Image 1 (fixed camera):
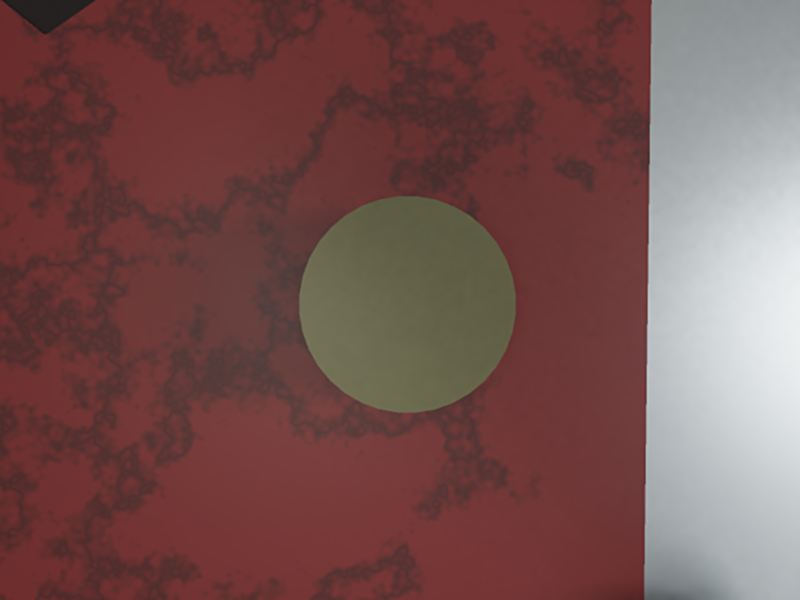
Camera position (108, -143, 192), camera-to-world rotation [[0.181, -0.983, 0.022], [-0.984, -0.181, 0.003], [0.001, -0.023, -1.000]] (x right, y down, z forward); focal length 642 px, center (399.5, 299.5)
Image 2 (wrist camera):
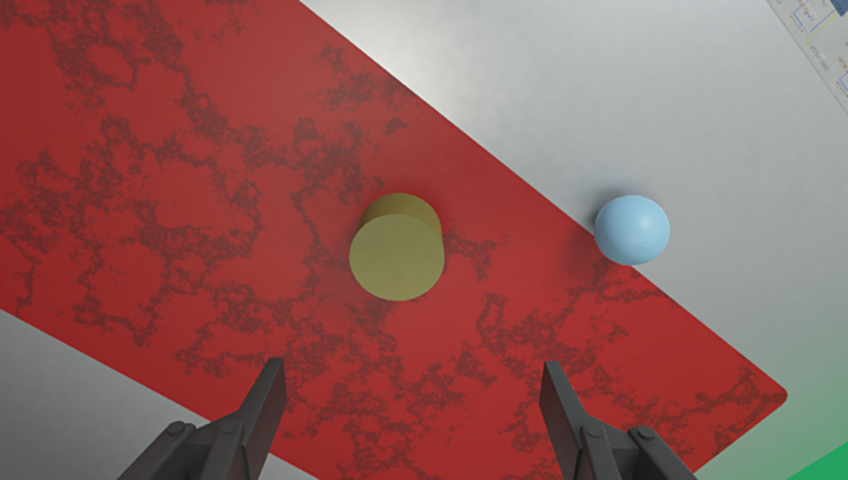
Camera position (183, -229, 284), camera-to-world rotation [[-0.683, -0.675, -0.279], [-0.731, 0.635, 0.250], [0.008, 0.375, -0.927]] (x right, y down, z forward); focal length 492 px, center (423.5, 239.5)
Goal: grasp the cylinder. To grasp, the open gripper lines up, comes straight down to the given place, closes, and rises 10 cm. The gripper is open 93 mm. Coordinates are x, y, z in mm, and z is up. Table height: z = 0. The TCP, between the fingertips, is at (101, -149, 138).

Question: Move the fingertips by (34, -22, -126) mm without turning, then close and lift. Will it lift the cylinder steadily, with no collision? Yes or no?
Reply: No

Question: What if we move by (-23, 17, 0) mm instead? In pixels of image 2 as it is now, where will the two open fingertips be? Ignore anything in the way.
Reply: (302, 441) and (543, 443)

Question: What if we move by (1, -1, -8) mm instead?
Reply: (290, 365) and (536, 368)
